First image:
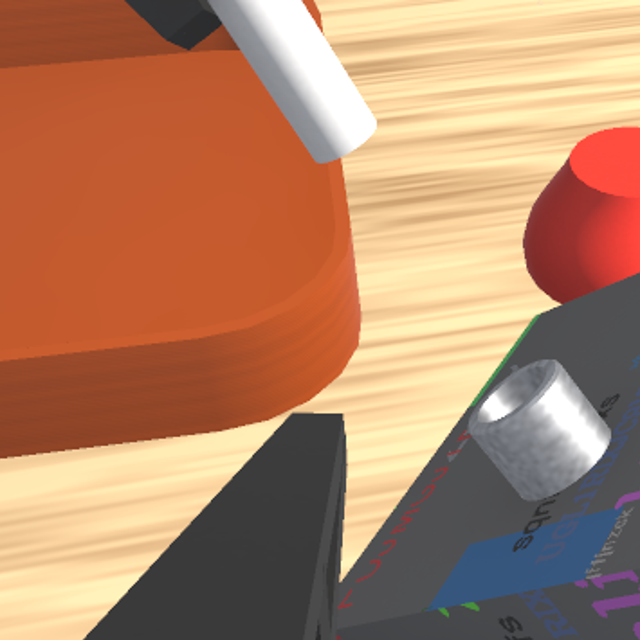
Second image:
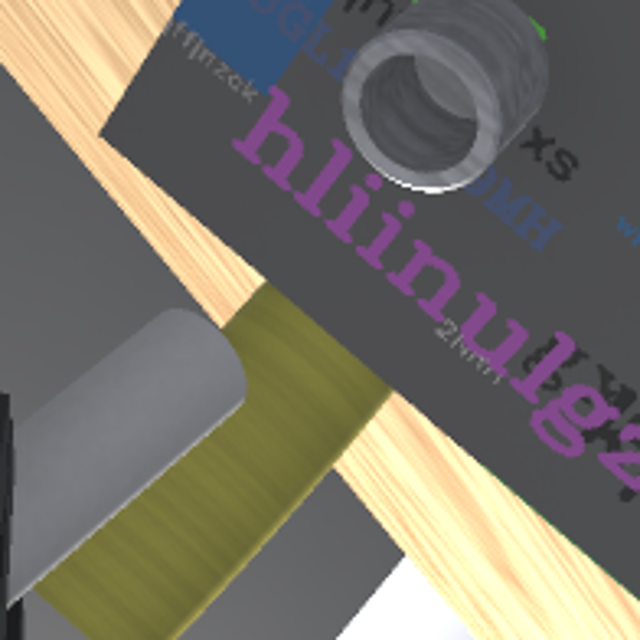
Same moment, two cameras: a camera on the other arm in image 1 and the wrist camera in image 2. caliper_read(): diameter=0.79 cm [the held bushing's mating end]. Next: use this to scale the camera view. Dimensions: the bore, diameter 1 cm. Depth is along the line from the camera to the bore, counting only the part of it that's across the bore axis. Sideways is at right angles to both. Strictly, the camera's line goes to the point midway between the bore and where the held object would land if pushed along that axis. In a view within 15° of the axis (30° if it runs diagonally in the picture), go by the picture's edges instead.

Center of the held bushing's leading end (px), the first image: (345, 140)
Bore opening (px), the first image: (511, 394)
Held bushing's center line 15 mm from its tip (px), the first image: (265, 17)
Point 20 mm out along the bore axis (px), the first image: (407, 261)
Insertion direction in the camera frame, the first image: [0.58, 0.74, 0.35]
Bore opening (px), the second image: (418, 114)
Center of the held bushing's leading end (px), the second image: (199, 360)
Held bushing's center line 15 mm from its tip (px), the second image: (38, 494)
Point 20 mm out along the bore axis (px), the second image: (305, 224)
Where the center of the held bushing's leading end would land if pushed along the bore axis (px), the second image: (411, 148)
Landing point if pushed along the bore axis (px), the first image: (532, 382)
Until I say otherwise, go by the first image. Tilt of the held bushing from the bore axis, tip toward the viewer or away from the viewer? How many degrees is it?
Away, 13°
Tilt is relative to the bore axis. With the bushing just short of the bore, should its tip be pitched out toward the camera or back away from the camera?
Out toward the camera
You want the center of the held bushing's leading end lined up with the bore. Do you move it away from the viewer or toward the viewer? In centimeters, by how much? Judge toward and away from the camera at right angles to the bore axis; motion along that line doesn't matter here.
Away, 0.12 cm
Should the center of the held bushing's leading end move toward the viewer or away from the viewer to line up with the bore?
Away
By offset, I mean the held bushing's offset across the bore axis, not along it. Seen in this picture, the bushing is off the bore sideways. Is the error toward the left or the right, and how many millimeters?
Toward the right, 2.8 mm
